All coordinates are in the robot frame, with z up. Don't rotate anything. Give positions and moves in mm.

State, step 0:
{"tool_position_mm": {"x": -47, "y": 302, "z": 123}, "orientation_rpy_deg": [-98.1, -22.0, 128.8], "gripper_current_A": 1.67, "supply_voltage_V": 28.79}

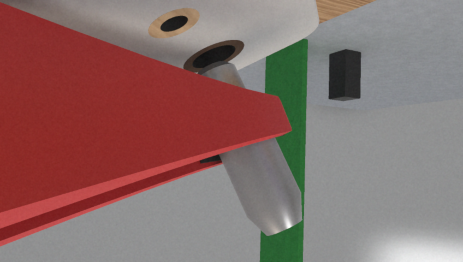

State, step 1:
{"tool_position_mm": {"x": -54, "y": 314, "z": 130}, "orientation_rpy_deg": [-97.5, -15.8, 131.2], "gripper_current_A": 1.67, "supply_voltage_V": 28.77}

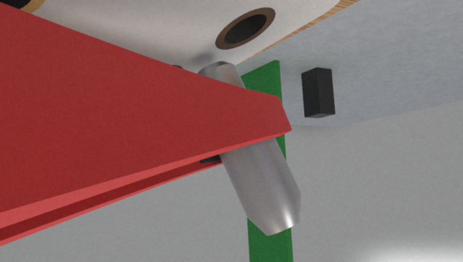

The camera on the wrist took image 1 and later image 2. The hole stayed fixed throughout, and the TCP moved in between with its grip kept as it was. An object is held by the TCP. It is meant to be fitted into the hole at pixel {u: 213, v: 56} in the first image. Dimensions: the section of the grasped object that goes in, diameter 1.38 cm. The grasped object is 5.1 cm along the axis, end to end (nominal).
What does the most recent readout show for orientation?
[-97.5, -15.8, 131.2]
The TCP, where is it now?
{"x": -54, "y": 314, "z": 130}
